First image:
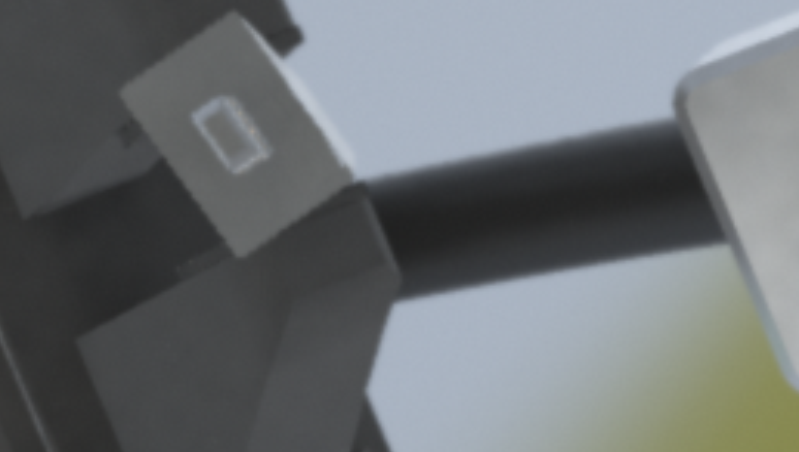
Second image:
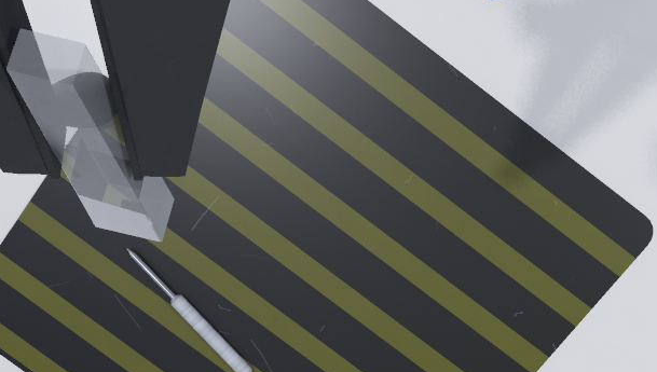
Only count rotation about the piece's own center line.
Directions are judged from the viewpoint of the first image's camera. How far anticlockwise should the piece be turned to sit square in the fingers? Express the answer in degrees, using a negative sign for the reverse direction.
-13
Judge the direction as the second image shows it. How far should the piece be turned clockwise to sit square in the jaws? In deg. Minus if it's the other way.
-13
